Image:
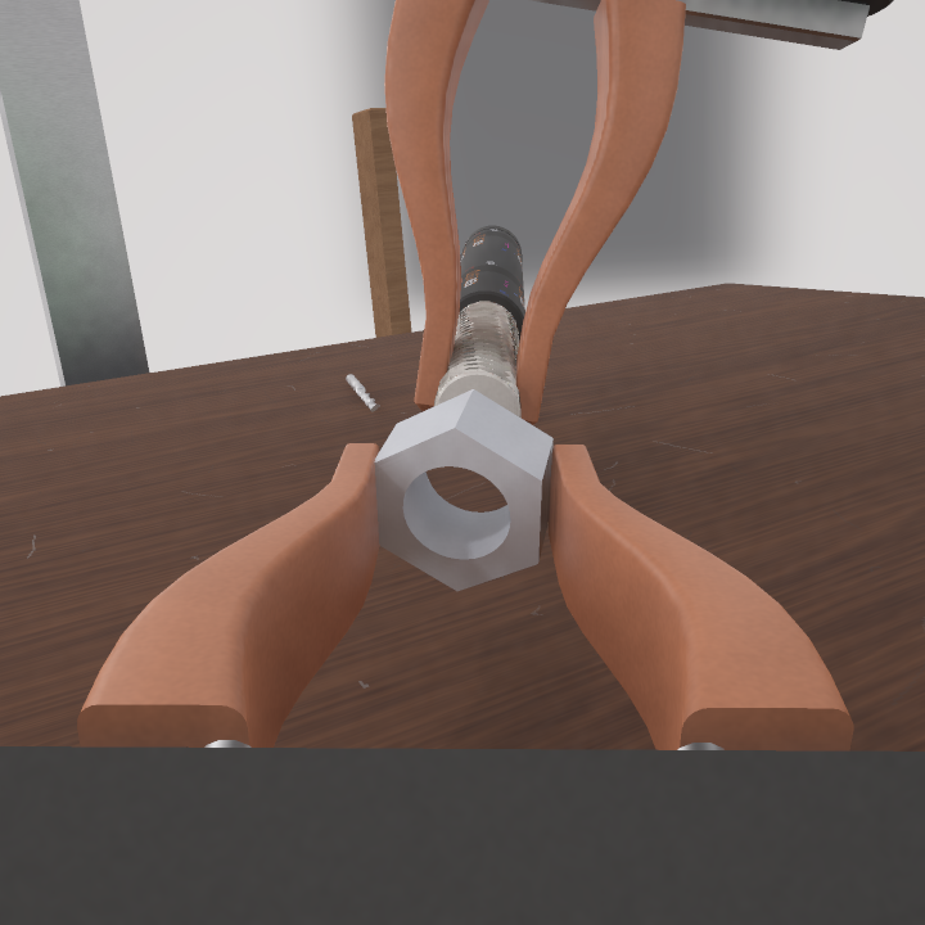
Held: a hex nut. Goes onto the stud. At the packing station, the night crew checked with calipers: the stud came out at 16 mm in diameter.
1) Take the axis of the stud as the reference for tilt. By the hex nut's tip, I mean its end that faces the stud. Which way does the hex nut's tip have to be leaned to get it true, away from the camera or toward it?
Away
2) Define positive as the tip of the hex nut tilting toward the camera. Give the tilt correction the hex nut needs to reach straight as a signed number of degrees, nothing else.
-7
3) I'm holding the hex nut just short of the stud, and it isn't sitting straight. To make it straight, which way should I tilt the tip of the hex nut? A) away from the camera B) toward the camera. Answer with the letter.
A
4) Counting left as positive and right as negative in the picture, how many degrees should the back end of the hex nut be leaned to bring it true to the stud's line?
-9°
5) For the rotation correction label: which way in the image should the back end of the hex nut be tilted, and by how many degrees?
Right, 9°
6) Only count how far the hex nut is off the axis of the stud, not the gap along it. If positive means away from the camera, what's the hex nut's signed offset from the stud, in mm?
+4.3 mm
